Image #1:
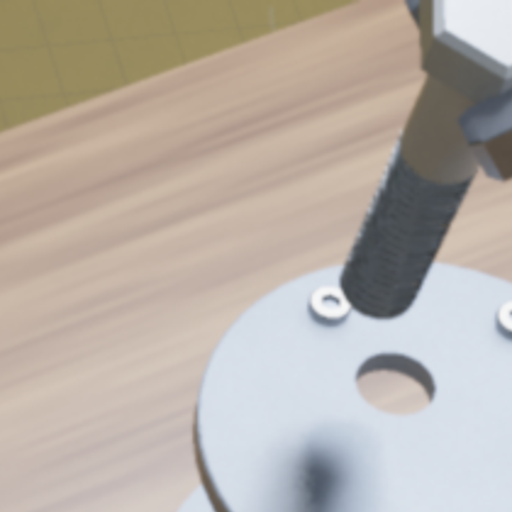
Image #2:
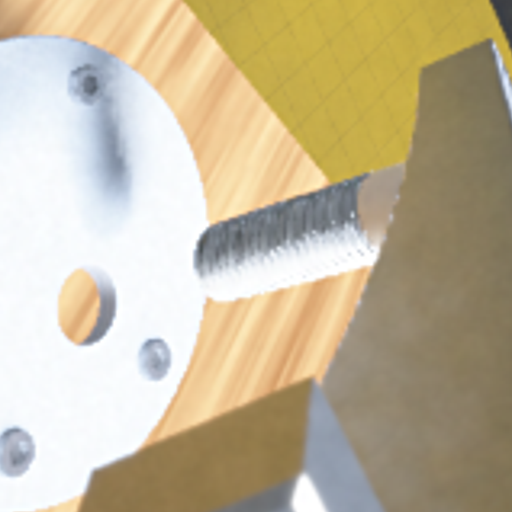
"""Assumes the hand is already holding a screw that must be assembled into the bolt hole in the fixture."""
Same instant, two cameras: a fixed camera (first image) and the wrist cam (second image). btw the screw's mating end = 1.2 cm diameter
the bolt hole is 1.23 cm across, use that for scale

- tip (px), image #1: (377, 287)
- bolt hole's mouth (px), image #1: (395, 383)
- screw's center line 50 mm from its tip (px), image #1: (466, 91)
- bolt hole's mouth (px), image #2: (87, 305)
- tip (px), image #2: (221, 261)
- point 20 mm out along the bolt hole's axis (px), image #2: (174, 299)
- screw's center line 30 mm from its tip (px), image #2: (356, 221)
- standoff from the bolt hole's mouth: 24 mm
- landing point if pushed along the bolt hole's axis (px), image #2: (118, 270)
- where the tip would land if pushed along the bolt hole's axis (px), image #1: (346, 392)
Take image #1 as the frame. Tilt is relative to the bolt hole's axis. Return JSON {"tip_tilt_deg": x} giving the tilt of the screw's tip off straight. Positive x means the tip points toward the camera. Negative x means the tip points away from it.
{"tip_tilt_deg": -7.4}
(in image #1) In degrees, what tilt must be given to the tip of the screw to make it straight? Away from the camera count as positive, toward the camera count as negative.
-7.4°
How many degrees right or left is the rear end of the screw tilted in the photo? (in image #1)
4.9° right.
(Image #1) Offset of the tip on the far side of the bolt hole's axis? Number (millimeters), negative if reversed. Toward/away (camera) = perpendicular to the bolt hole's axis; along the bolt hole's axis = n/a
-4
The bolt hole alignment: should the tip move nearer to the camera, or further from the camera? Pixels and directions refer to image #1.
further
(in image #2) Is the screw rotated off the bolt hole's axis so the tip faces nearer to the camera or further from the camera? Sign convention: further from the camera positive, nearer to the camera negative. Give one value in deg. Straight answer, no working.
5.5
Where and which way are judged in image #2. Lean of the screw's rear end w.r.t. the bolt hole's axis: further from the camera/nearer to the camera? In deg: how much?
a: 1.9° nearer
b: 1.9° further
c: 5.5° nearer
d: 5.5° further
c
